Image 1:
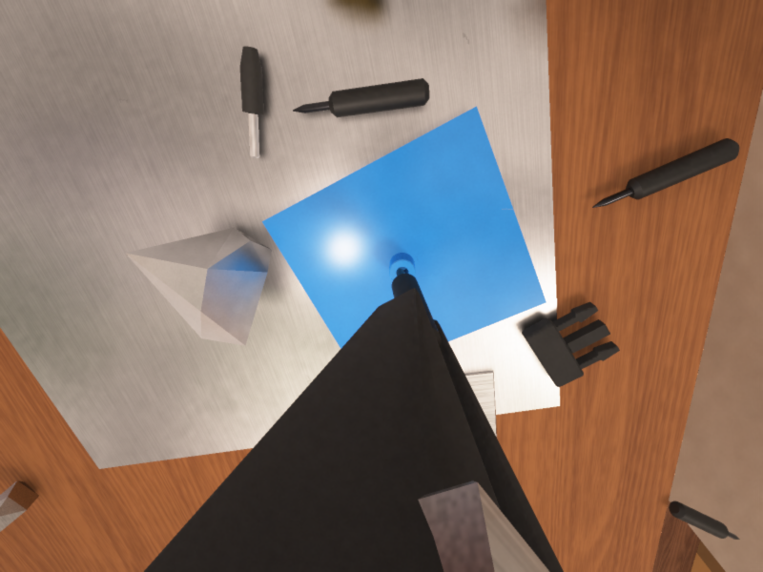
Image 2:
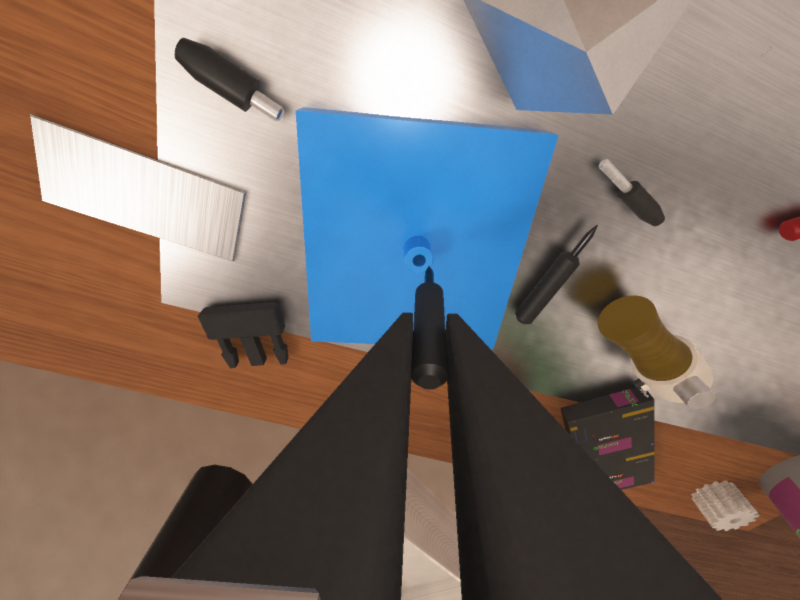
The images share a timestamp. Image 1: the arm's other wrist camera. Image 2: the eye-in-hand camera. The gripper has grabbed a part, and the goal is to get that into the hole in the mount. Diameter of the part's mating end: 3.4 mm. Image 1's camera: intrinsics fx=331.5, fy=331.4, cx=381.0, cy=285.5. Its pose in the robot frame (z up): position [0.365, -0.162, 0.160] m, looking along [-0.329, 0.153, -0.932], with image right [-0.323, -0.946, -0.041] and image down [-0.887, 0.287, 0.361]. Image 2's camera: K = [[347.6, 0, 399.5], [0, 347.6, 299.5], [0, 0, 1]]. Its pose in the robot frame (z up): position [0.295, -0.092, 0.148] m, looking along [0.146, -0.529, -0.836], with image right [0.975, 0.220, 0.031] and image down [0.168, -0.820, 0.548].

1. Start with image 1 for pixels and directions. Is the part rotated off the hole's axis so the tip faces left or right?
Left

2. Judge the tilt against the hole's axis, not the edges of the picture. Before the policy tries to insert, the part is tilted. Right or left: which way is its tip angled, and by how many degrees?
Left, 6 degrees

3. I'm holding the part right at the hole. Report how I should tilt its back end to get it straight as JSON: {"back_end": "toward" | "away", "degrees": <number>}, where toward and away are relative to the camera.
{"back_end": "toward", "degrees": 3}

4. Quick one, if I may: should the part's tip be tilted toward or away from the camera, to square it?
Away

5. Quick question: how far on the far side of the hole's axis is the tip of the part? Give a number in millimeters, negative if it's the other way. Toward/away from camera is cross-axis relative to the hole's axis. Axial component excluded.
-3

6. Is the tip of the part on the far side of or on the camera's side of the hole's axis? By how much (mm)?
Camera's side, 3 mm

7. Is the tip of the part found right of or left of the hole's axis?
Left

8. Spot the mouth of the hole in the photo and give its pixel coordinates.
[402, 272]

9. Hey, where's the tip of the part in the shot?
[399, 268]

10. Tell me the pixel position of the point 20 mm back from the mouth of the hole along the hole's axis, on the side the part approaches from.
[403, 289]

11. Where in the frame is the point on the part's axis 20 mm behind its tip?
[405, 287]

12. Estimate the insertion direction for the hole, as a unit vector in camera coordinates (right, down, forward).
[0.04, -0.36, 0.93]

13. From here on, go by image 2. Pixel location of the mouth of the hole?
[419, 260]

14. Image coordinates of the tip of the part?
[429, 266]

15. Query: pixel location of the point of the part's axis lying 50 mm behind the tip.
[429, 361]

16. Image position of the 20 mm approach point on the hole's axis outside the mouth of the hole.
[423, 286]

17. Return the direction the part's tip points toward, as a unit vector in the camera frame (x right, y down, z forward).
[0.07, -0.60, 0.80]

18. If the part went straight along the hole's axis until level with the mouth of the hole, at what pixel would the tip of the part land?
[428, 261]

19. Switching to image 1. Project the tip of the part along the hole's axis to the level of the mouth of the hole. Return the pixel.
[398, 265]
